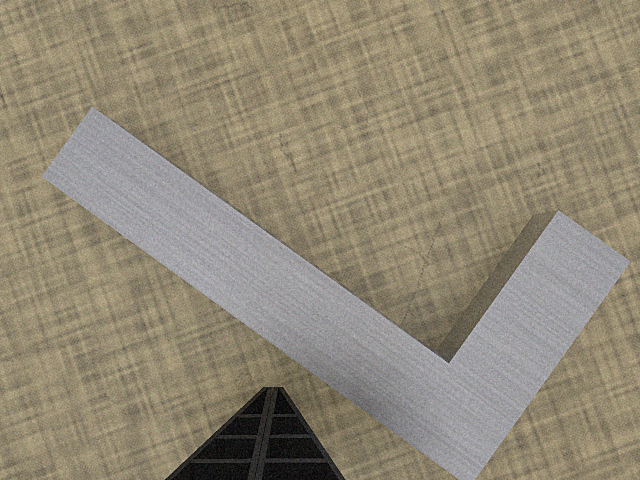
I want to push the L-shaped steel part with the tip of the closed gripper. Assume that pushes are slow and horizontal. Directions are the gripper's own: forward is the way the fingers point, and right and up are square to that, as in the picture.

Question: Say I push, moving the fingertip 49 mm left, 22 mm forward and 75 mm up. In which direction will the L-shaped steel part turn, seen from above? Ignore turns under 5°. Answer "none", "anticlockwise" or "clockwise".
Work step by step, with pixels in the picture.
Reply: The push goes from [274, 408] to [117, 161].
In the picture, it goes mostly up.
The center of mass is at [345, 296].
The push's line passes left of the center of mass.
Pushing up, left of the center of mass, turns it clockwise.
Answer: clockwise
